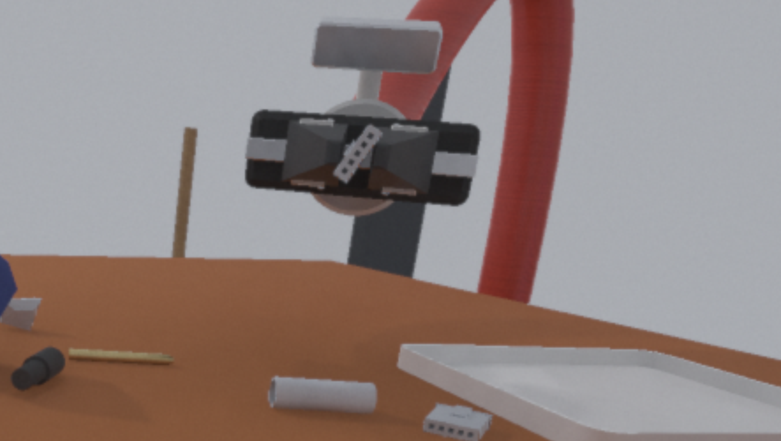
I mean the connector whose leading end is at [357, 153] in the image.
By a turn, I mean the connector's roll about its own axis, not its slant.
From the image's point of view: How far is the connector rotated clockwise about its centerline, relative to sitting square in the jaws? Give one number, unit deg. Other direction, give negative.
29
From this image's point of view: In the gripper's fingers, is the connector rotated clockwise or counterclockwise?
clockwise
